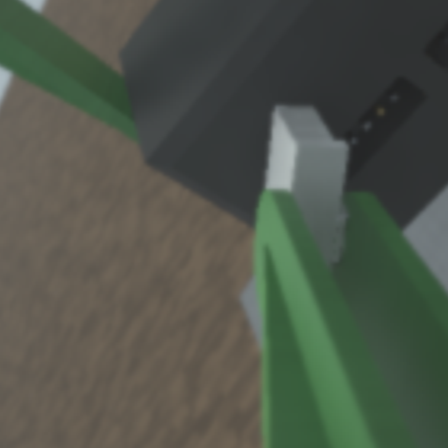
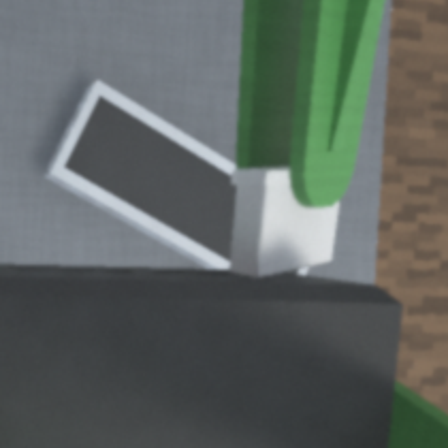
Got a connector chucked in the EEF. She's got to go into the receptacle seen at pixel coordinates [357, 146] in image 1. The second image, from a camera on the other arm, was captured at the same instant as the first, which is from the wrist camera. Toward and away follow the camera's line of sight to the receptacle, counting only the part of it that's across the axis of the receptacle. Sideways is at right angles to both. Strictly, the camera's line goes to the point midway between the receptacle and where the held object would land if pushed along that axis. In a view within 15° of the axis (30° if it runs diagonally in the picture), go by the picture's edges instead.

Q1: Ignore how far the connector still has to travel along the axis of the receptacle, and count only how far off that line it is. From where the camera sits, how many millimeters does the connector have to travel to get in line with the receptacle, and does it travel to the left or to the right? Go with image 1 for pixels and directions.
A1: 10.0 mm, to the right

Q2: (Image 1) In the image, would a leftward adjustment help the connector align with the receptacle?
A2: No

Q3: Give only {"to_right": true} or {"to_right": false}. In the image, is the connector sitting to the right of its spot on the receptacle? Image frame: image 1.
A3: {"to_right": false}

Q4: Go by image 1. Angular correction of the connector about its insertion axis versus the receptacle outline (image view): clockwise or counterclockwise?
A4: clockwise

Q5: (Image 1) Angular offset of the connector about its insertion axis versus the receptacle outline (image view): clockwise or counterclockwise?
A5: counterclockwise

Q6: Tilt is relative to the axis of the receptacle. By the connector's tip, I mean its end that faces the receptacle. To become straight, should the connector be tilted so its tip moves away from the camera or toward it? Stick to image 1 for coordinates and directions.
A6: It should be tilted so its tip moves toward the camera.

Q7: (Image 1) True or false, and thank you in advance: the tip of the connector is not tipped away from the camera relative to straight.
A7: False

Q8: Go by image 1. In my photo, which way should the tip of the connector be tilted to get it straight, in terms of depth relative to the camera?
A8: Toward the camera
